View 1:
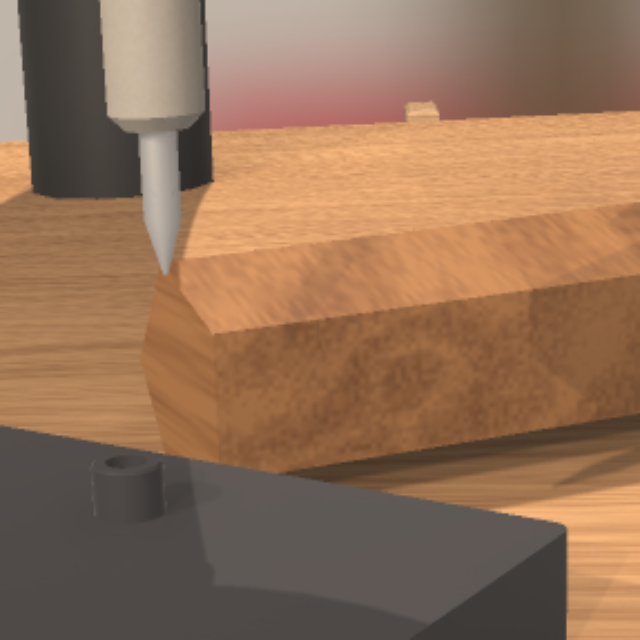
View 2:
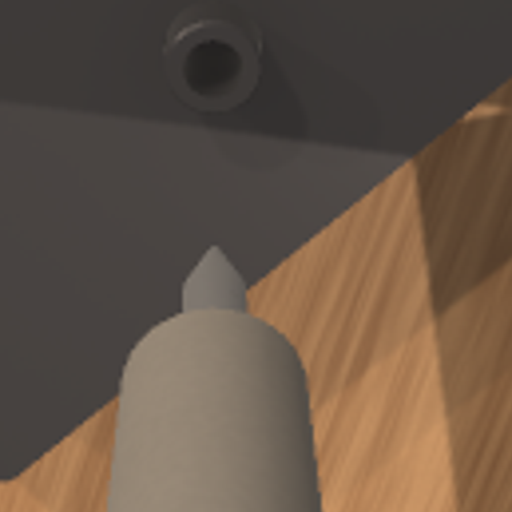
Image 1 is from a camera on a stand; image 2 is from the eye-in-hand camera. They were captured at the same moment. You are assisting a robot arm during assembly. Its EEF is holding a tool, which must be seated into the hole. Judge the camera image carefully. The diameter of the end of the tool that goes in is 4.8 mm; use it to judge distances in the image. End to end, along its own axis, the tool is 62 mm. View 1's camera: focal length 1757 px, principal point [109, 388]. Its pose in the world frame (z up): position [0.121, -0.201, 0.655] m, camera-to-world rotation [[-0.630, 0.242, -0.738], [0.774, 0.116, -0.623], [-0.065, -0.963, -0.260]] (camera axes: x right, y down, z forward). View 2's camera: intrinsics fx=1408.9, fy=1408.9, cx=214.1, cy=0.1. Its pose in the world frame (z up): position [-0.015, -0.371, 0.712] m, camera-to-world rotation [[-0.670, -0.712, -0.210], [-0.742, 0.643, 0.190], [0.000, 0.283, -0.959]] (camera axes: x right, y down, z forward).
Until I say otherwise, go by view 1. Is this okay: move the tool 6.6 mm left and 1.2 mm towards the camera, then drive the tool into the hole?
Yes. It's already straight, so go ahead.
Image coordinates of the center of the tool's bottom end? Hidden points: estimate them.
[165, 273]
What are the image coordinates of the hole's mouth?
[126, 461]
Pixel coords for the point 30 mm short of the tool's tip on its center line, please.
[152, 36]
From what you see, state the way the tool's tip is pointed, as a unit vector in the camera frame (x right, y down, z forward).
[0.07, 0.96, 0.26]
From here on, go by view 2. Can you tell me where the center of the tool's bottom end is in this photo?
[214, 250]
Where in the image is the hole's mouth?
[213, 69]
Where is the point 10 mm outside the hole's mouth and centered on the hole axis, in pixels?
[213, 106]
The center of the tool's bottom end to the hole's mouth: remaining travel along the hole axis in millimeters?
24.5 mm
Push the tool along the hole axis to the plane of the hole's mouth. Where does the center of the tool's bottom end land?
[214, 134]
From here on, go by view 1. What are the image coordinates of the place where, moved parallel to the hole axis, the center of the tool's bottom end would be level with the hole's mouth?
[176, 455]
